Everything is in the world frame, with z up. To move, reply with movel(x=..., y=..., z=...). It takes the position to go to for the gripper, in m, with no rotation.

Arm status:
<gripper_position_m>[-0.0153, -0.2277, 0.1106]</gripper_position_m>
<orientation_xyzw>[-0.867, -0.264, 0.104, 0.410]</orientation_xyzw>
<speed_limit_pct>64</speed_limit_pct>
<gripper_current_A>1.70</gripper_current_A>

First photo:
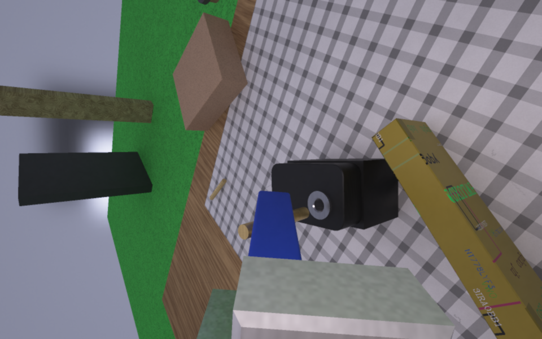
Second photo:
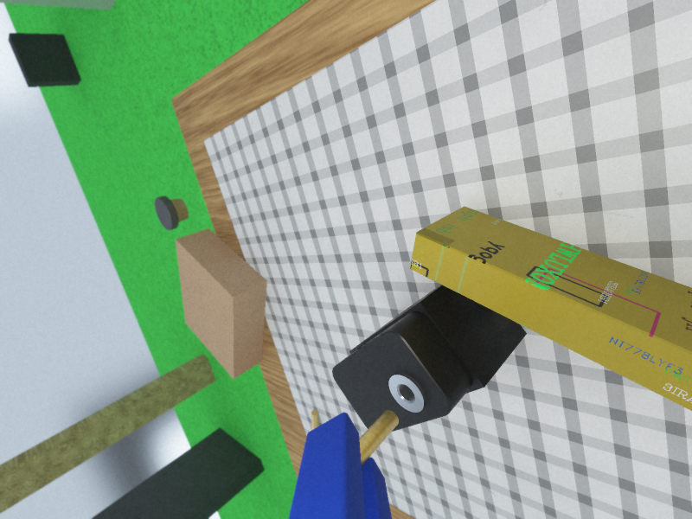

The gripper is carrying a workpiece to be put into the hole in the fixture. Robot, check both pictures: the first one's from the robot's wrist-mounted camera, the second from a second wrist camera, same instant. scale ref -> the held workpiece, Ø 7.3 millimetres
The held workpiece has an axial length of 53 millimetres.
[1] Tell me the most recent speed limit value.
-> 64%
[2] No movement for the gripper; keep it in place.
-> movel(x=-0.0153, y=-0.2277, z=0.1106)
